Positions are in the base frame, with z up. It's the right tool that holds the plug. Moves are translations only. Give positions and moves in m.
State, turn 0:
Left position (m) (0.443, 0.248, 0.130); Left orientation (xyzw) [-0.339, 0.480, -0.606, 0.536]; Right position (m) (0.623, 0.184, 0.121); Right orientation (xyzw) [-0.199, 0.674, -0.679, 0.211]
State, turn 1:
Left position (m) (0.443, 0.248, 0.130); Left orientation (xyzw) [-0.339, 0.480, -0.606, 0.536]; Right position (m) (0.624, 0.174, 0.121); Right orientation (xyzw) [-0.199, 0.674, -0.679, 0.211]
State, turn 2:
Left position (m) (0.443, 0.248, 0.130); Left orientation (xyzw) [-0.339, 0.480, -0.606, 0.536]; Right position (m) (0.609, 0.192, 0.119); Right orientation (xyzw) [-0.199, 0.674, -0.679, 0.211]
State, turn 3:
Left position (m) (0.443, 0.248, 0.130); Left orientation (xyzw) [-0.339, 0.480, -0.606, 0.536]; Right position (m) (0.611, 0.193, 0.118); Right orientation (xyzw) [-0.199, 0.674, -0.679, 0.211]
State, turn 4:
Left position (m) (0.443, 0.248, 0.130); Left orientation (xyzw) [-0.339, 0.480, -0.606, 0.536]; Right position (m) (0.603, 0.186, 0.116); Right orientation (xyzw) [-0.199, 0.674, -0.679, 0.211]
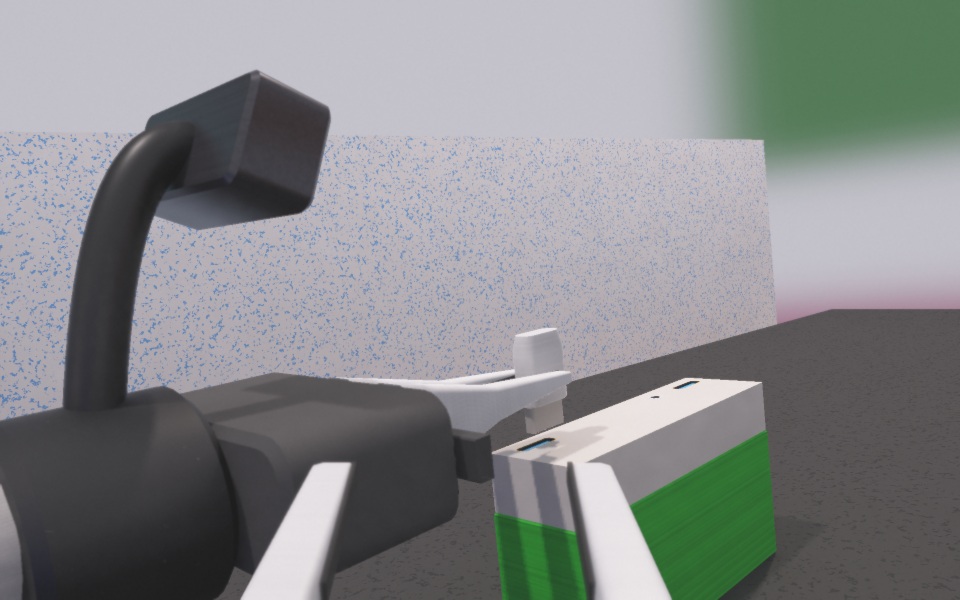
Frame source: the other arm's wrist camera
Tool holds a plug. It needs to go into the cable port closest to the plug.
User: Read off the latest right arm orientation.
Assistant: [-0.199, 0.674, -0.679, 0.211]
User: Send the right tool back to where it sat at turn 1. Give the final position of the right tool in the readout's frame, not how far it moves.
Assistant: (0.624, 0.174, 0.121)
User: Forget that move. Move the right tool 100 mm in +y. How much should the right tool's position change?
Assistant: (0.000, 0.100, 0.000)
